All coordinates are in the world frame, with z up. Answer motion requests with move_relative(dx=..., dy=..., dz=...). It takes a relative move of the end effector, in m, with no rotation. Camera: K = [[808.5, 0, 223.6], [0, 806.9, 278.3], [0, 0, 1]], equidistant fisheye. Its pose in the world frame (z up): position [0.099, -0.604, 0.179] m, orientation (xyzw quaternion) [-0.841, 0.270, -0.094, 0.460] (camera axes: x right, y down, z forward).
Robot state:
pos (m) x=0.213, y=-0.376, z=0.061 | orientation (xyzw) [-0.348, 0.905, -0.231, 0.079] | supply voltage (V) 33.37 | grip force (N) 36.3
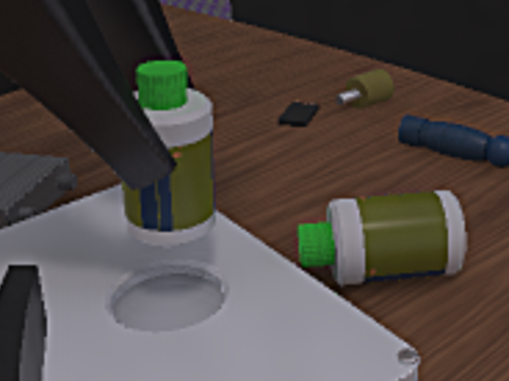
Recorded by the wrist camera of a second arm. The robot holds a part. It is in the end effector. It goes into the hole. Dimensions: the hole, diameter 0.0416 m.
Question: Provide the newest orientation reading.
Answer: [-0.348, 0.905, -0.231, 0.079]
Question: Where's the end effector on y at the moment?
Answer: -0.376 m
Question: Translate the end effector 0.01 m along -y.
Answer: move_relative(dx=0.000, dy=-0.010, dz=0.000)
